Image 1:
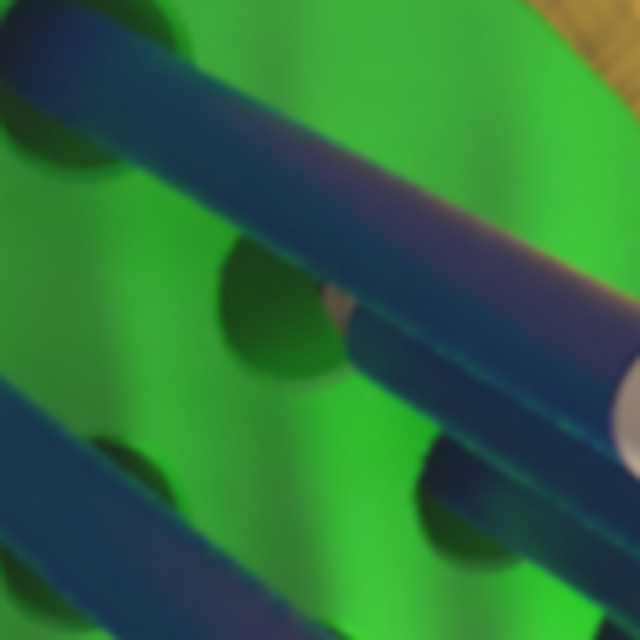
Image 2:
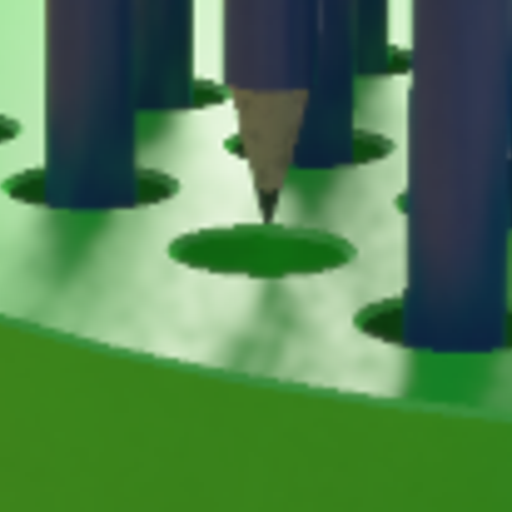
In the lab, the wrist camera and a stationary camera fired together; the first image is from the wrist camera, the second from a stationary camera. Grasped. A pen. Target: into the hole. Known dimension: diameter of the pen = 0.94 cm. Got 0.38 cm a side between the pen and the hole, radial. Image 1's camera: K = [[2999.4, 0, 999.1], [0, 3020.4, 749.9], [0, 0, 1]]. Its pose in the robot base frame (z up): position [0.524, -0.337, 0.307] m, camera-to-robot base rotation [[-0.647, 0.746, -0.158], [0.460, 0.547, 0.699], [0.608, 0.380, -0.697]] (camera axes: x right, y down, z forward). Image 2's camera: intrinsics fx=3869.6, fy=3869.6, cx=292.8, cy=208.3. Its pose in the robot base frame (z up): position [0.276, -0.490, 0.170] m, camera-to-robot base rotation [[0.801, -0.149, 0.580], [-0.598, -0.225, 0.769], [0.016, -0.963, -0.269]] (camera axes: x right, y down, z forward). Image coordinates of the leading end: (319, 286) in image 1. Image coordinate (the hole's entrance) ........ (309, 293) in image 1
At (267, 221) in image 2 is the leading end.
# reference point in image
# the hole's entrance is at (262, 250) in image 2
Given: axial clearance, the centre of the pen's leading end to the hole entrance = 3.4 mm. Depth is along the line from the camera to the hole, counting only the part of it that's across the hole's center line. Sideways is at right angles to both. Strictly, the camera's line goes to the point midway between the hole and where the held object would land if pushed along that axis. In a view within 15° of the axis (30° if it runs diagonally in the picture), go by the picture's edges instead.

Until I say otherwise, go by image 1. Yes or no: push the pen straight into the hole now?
Yes. It's lined up and straight, so push it straight in.
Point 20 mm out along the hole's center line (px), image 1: (413, 357)
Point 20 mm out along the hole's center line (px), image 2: (265, 50)
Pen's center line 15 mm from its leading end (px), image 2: (269, 70)
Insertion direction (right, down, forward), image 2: [-0.02, 0.96, 0.27]
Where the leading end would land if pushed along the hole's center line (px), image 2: (267, 255)
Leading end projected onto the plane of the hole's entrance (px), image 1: (302, 276)
